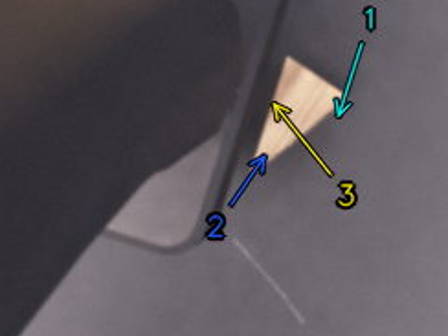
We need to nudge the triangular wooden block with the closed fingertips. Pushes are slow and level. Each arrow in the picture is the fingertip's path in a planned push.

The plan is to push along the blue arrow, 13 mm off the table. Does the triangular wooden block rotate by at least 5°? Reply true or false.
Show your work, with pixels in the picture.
The push goes from [231, 205] to [264, 156].
In the picture, it goes mostly up.
The center of mass is at [295, 110].
The push's line passes through the center of mass.
Pushing up, through the center of mass, slides it with almost no turn.
Answer: false
